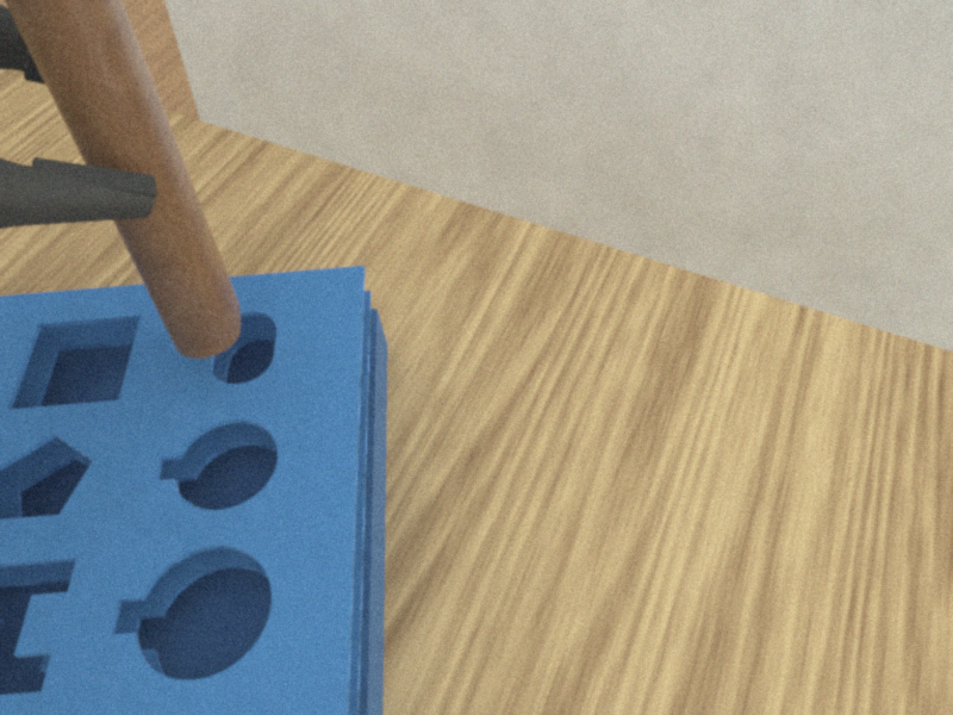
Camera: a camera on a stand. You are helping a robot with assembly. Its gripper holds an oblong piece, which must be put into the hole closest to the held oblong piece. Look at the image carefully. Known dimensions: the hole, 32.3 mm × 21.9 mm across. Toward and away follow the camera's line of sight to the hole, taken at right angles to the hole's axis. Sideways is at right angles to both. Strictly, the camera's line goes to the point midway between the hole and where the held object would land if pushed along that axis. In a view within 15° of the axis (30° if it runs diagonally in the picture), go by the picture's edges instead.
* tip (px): (208, 324)
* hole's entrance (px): (244, 346)
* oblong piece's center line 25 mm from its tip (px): (182, 267)
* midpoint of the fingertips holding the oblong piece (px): (144, 137)
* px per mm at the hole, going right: 3.0
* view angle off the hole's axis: 43°
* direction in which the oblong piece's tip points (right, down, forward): [0.07, 0.69, 0.72]
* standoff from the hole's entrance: 13 mm
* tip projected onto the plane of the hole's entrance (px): (220, 348)
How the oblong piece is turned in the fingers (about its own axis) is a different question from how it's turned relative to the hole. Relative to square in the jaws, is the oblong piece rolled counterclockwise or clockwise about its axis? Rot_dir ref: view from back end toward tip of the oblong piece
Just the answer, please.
clockwise
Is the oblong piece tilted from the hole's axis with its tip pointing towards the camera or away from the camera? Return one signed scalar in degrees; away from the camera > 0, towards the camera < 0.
-6
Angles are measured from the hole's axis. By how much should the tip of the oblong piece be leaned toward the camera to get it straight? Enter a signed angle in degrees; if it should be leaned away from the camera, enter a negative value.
-6°
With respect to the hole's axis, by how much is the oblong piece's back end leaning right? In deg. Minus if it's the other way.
3
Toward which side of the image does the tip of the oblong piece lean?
Left
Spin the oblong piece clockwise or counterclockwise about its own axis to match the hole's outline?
clockwise
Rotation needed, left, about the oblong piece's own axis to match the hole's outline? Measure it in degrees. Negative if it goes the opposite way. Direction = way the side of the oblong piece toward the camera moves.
9
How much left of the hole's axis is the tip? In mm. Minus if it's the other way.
8
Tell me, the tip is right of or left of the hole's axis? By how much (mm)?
8 mm left
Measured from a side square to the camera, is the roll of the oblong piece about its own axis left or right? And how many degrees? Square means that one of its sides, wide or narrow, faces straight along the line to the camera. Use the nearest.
16° left
